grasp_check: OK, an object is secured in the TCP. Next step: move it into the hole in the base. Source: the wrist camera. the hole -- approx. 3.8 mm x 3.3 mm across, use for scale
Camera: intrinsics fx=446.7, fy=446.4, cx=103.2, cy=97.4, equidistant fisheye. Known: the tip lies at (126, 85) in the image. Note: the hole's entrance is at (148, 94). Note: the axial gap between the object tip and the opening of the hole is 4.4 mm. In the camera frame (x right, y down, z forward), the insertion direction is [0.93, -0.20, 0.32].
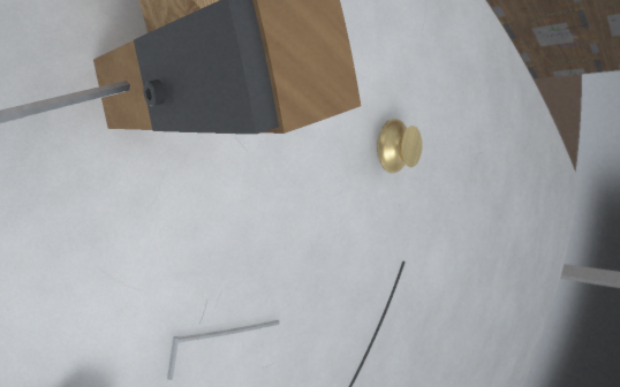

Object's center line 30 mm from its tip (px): (36, 107)
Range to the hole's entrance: 12.3 cm
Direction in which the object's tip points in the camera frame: [0.75, -0.19, 0.64]
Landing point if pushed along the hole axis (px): (140, 82)
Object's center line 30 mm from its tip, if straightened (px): (21, 108)
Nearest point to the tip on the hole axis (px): (134, 97)
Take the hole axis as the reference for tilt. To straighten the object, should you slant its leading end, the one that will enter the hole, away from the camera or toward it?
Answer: toward
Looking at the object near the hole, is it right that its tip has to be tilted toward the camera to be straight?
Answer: Yes
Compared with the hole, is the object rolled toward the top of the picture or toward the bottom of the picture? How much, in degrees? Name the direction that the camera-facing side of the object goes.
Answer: Hard to tell from this view: somewhere between 16.0 degrees up and 30.0 degrees down. I'd look again from closer, or from another side.
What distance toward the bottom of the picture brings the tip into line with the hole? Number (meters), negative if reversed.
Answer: 0.0035
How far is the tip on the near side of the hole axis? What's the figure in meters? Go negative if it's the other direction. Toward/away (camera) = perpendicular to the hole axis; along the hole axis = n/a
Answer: -0.0035
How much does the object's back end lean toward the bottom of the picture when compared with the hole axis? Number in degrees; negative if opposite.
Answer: 1.6
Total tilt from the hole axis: 21.4 degrees
